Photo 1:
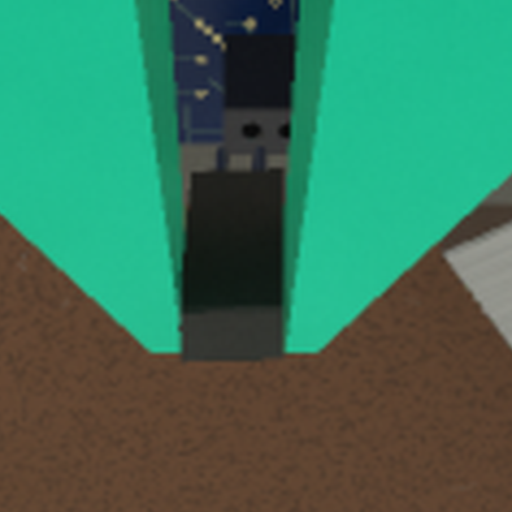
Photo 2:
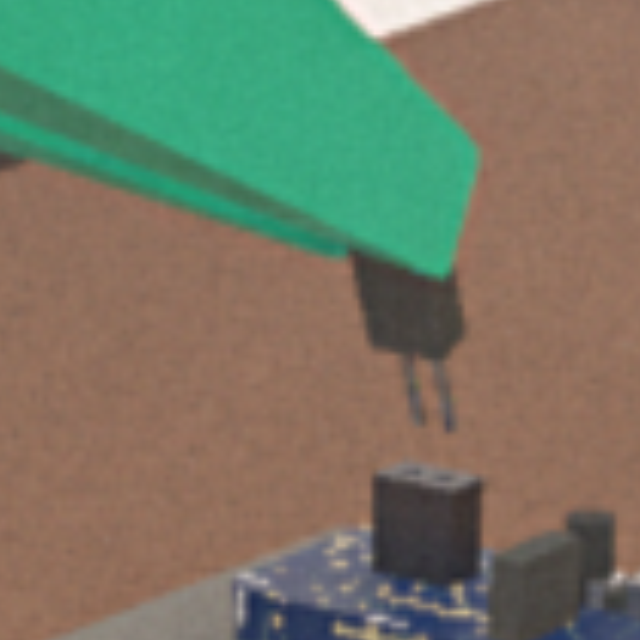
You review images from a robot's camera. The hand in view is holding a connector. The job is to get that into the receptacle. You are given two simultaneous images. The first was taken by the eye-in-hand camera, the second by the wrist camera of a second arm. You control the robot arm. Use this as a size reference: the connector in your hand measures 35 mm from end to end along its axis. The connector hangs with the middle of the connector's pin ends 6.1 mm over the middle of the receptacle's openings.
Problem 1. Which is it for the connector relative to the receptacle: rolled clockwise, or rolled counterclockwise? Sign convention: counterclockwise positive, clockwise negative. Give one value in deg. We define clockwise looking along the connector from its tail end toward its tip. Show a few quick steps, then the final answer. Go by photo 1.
Across its tip, its midline runs from x=214, y=154 to x=267, y=152
Matched to the receptacle, that would run from x=214, y=153 to x=267, y=154
So it's rolled about 3° counterclockwise
Answer: 3
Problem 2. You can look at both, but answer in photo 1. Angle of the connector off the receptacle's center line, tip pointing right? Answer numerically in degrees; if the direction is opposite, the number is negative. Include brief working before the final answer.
Tip at x=241, y=153
30 mm back along its center line: x=233, y=305
If it were straight, that would be at x=241, y=412
The difference has a component of 6.2 px left
At about 12.37 px/mm, that's 6.2 / 12.37 = 0.5 mm
Its tail end leans asin(0.5 / 30) = 1° that way, so its tip points right
Answer: 1
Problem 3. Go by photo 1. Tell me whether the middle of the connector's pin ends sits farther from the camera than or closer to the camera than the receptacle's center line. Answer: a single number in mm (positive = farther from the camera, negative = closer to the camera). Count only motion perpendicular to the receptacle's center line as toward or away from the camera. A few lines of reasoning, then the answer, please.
Photo 1: tip at x=241, y=153, receptacle at x=270, y=132
Photo 2: tip at x=435, y=424, receptacle at x=428, y=474
Let g be the gap along the axis, d the offset away from photo 1's camera, and s the offset to the right in photo 1
s ≈ -2.7 mm
In photo 1 it looks 1.8 mm out along the axis: 0.66 g + 0.75 d + 0.01 s = 1.8
In photo 2 it looks 4.7 mm out along the axis: 0.96 g + 0.24 d + 0.16 s = 4.7
Solving: g = 6.1 mm, d = -2.9 mm
Answer: -2.9
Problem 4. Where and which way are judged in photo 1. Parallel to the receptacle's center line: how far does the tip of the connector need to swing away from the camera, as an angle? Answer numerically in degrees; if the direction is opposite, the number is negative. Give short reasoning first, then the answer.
Tip at x=241, y=153
30 mm back along its center line: x=233, y=305
If it were straight, that would be at x=241, y=412
The difference has a component of 89.1 px closer to the camera
At about 8.41 px/mm, that's 89.1 / 8.41 = 10.6 mm
Its tail end leans asin(10.6 / 30) = 21° that way, so its tip points farther from the camera
Answer: -21
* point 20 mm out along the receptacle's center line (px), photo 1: x=272, y=292
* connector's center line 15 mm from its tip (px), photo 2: x=407, y=287
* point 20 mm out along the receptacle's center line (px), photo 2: x=431, y=268
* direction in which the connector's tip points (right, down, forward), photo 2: [0.14, 0.76, 0.64]
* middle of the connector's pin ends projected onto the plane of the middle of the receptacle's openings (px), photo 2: x=434, y=487
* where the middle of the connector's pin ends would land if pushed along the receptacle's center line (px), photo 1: x=240, y=106
